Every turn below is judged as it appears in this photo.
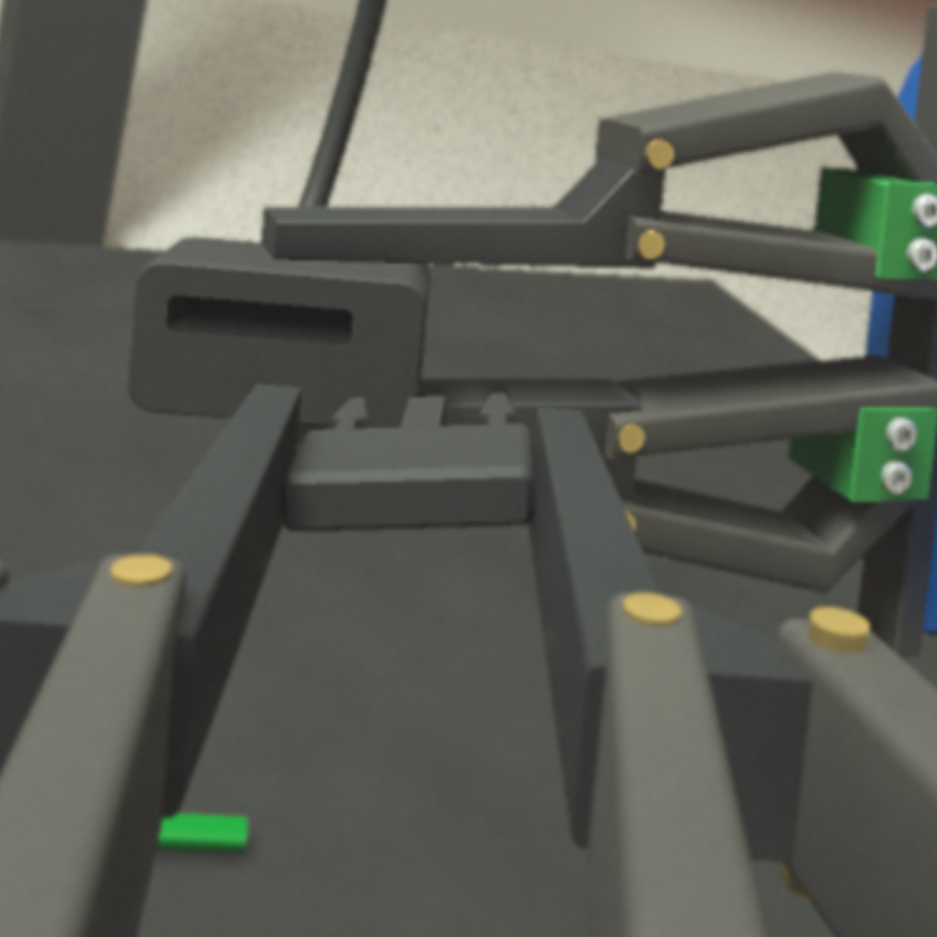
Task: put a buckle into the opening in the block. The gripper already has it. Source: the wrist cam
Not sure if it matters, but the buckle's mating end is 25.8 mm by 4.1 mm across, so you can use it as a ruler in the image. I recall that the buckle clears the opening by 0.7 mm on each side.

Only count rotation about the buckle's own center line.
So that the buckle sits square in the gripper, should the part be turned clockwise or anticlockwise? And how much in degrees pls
7° clockwise

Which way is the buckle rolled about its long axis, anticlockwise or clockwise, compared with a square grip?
Anticlockwise

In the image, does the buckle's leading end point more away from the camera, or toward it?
Away
